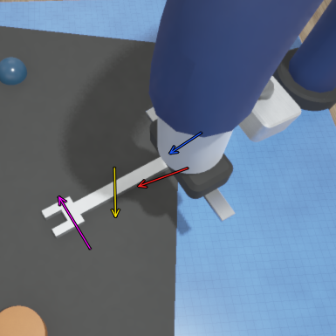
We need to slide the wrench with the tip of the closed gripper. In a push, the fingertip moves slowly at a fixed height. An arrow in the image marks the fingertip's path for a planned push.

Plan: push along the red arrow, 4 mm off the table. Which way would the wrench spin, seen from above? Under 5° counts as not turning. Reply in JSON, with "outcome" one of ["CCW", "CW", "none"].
{"outcome": "none"}
